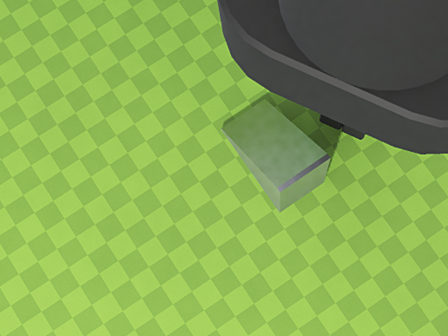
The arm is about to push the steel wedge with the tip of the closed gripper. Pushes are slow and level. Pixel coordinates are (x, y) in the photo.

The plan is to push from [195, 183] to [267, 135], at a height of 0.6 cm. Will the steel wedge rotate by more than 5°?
Yes.
